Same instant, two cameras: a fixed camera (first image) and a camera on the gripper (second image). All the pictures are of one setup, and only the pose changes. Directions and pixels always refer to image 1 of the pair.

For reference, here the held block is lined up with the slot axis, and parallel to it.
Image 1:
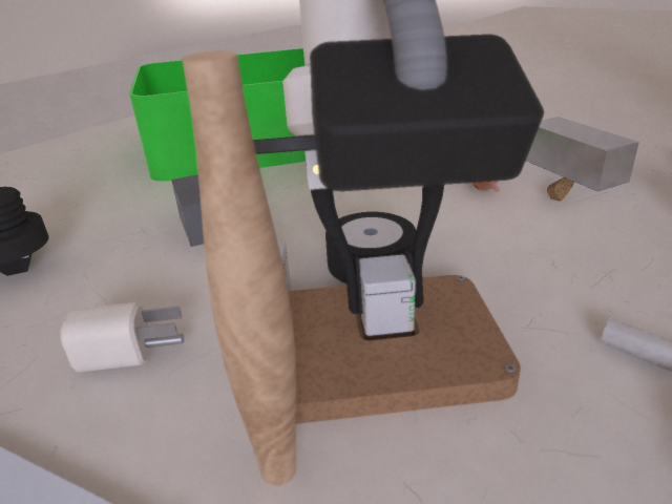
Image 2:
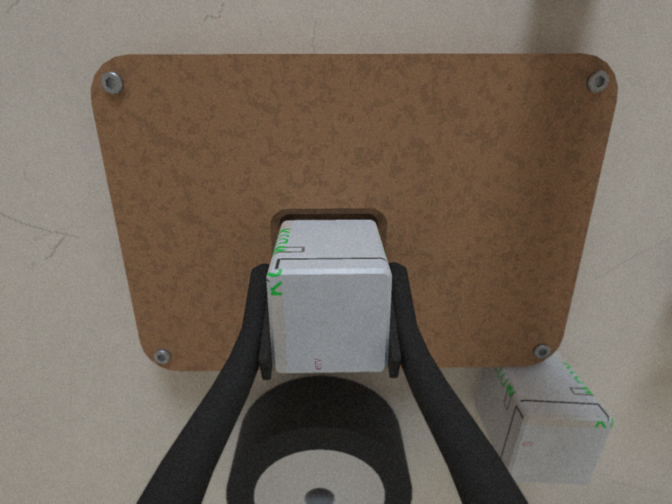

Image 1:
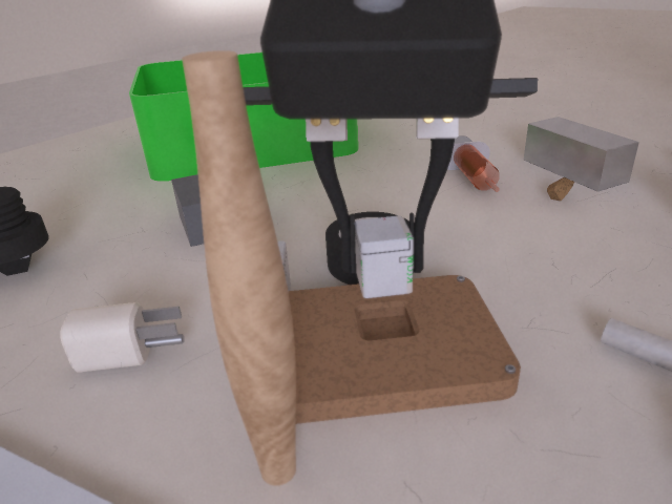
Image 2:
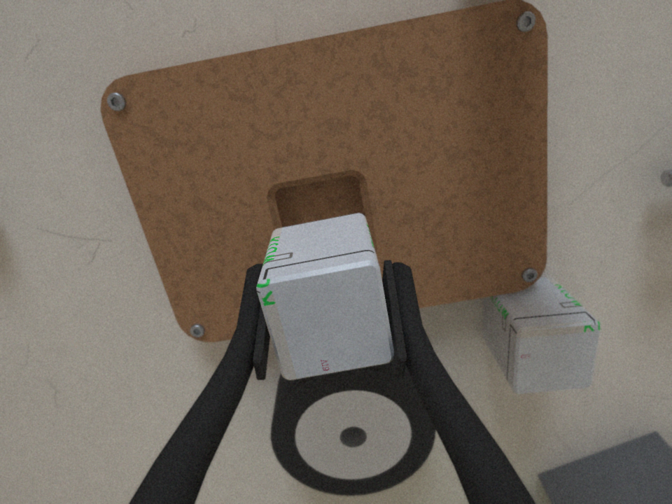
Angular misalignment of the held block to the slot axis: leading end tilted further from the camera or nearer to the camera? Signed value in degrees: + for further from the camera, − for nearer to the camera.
0.0
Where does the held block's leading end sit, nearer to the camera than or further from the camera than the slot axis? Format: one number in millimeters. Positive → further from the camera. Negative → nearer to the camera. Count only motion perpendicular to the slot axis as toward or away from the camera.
3.4
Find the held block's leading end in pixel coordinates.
(383, 282)

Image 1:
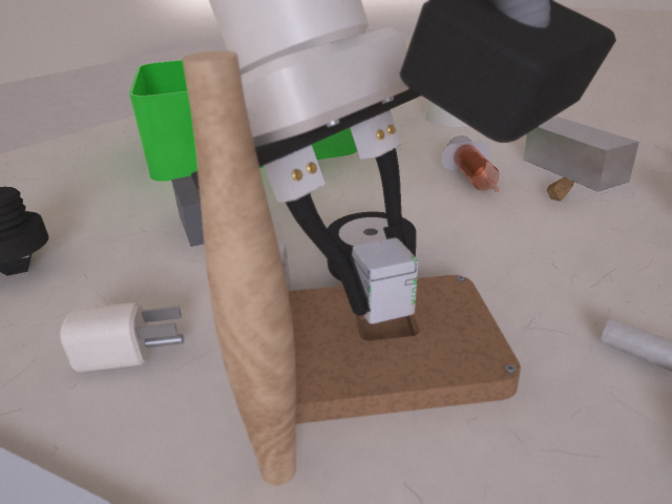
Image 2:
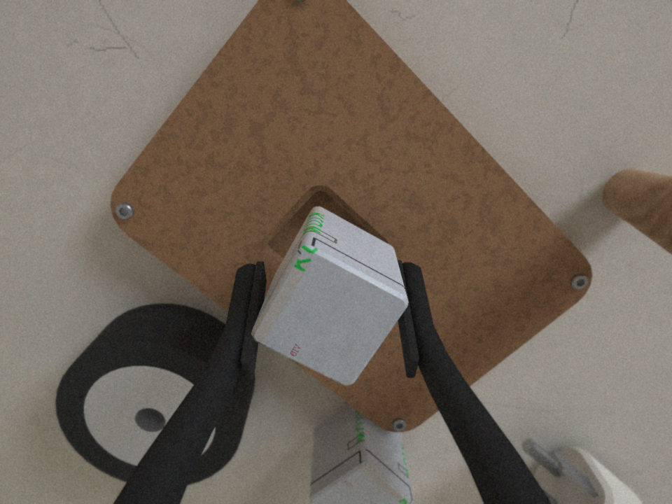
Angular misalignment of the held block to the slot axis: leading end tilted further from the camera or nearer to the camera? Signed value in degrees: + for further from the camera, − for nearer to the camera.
-0.4
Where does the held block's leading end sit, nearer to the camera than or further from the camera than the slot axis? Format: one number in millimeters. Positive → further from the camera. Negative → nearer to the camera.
-2.7
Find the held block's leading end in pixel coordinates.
(382, 305)

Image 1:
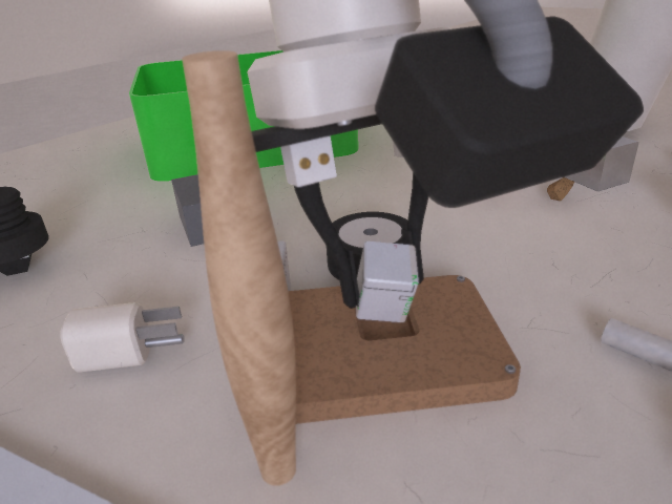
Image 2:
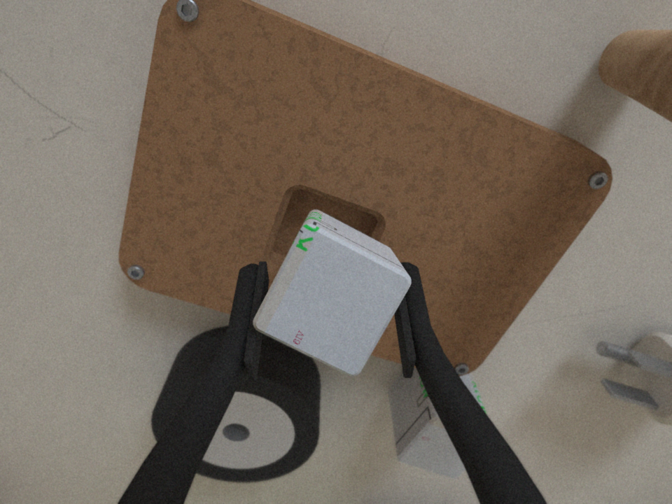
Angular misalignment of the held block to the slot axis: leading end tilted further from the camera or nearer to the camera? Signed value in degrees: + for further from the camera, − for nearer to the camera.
16.9
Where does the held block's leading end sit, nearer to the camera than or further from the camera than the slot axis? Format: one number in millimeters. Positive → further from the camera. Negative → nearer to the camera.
-0.7
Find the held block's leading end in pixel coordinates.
(380, 301)

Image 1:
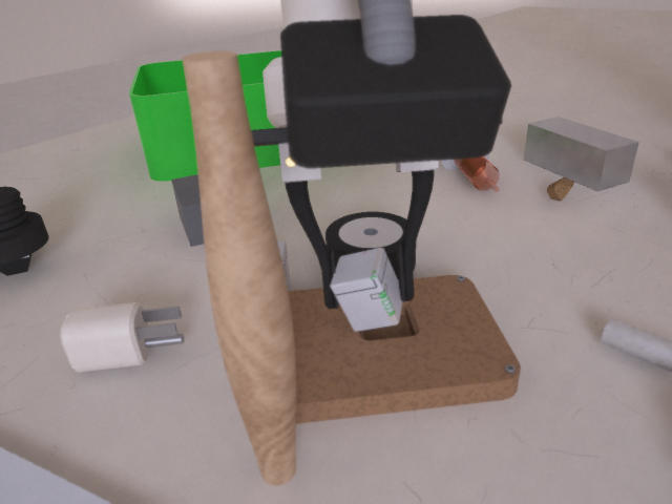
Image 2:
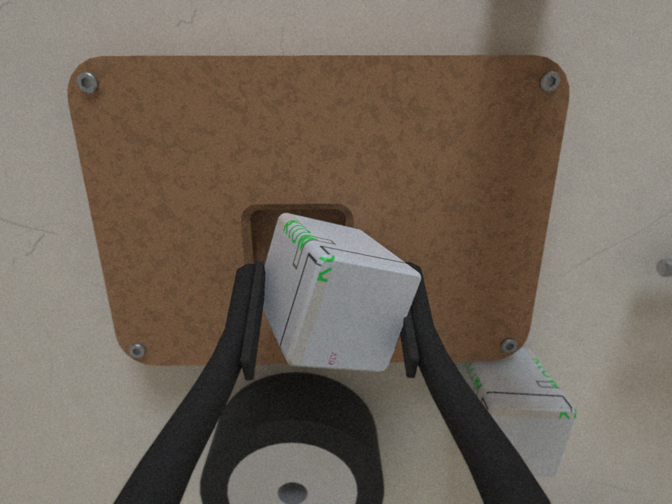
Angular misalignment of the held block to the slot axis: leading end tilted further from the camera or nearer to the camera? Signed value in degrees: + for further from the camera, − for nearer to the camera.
2.6
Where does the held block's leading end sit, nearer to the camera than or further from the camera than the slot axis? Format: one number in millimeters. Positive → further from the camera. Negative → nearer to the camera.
-0.4
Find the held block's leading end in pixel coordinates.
(379, 312)
